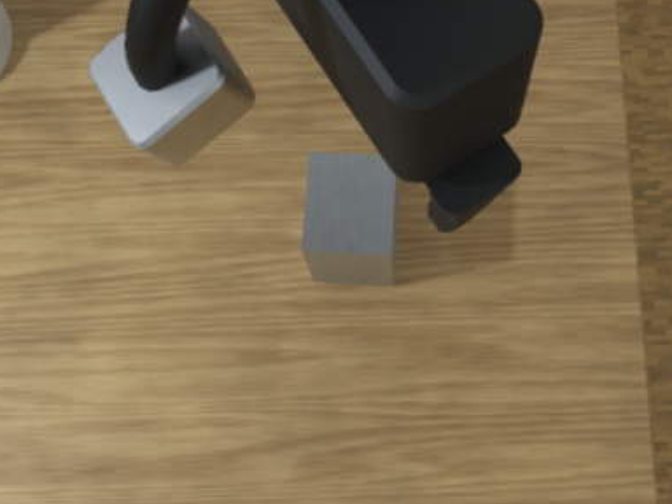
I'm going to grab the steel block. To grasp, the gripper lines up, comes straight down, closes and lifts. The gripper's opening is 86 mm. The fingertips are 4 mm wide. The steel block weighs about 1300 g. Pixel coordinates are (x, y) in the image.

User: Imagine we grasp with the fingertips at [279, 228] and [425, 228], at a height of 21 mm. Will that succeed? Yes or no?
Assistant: Yes
